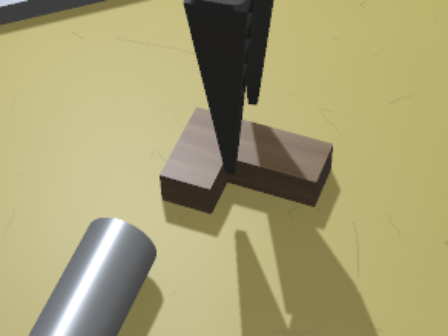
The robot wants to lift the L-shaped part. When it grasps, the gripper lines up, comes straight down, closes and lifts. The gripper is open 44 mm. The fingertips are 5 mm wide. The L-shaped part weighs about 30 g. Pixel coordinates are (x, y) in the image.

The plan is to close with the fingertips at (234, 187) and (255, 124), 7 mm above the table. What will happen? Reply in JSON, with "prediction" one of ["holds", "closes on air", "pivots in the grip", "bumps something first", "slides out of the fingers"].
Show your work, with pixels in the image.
Way in: clear.
The fingers overlap it by 12 mm from their tips.
Width at the pads: 26 mm
Once gripped, the pads press on it about 5° from head-on.
Weight: about 30 g
Center of mass: (241, 161), 5 mm horizontally from the middle of where it's gripped
The pads can hold that.
Answer: {"prediction": "holds"}
